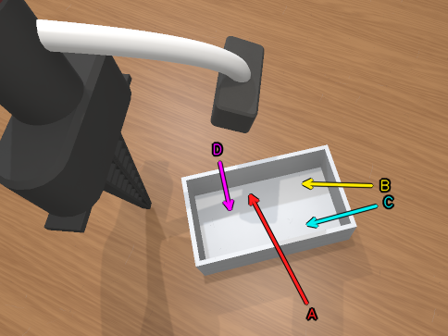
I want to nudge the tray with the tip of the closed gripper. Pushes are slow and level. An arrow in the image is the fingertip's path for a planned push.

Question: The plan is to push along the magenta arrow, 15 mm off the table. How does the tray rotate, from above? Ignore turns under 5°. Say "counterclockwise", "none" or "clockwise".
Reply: counterclockwise
